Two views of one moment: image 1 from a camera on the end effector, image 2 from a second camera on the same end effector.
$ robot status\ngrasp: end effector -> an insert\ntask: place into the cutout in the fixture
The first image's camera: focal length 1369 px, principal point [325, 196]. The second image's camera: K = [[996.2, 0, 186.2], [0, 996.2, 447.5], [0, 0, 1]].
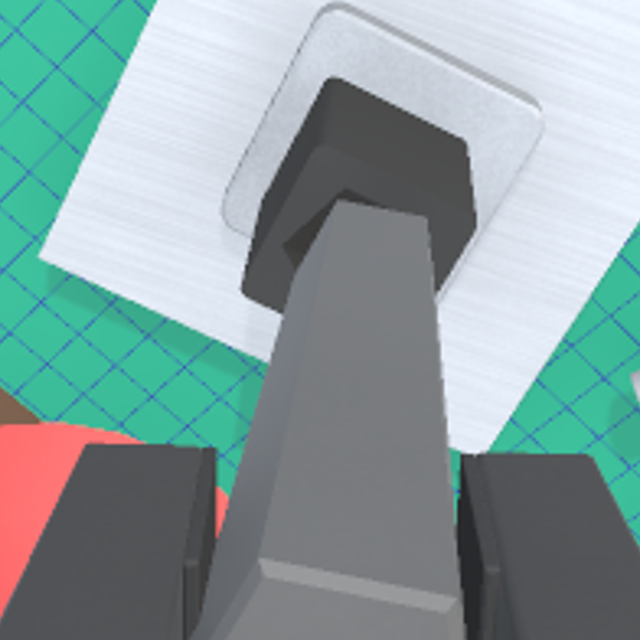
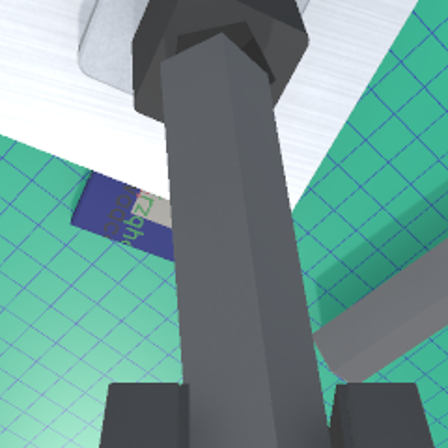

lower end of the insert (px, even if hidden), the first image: [370, 266]
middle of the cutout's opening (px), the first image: [357, 257]
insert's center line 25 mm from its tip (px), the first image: [365, 321]
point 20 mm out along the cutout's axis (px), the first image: [352, 329]
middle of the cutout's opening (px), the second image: [219, 74]
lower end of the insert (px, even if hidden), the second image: [210, 81]
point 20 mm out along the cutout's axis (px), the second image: [228, 125]
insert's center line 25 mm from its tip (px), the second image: [221, 175]
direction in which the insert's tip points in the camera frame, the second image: [-0.06, -0.82, 0.57]
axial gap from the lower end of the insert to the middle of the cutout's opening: 2.7 mm
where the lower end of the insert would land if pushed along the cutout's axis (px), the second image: [209, 74]
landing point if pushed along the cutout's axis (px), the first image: [370, 257]
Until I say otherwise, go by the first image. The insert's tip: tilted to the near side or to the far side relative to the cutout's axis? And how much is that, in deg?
11° to the far side
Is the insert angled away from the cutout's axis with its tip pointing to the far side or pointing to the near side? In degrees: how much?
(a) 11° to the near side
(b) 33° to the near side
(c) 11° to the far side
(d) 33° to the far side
c
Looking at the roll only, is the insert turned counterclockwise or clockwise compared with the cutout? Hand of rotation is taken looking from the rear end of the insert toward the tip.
counterclockwise
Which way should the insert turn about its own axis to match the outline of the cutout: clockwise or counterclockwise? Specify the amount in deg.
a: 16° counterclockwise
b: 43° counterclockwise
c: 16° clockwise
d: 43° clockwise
c
